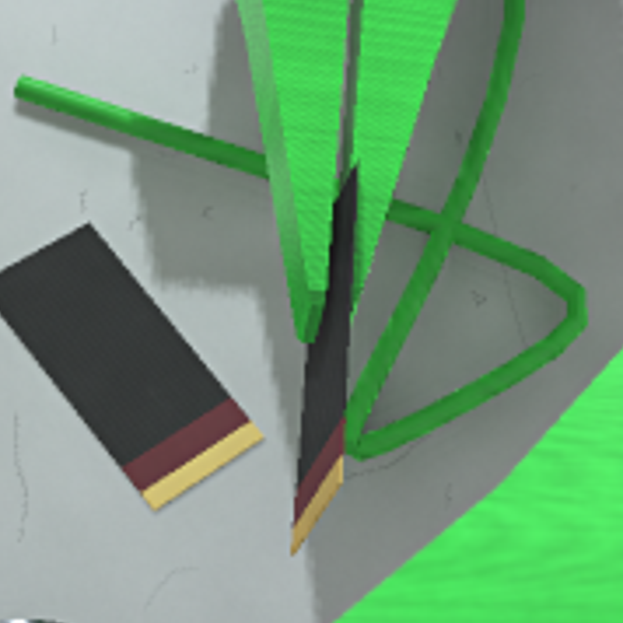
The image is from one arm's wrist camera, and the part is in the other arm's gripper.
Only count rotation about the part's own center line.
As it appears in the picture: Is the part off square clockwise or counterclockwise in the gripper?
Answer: Clockwise
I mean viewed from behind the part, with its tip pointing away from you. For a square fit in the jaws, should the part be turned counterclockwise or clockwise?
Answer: Clockwise
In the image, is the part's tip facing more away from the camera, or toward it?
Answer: Toward
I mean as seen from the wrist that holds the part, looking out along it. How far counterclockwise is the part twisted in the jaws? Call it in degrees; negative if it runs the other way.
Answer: 9
